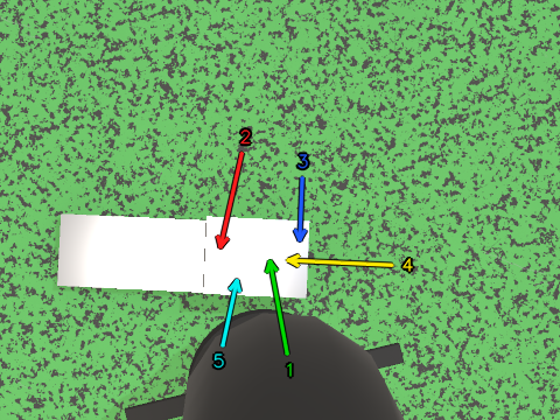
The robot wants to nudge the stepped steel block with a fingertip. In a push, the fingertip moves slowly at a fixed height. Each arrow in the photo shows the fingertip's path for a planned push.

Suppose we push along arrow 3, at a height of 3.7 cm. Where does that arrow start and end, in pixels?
From (302, 177) to (299, 239)

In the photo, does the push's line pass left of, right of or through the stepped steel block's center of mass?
Right of it

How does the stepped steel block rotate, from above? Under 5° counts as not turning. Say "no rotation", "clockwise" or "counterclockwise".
clockwise
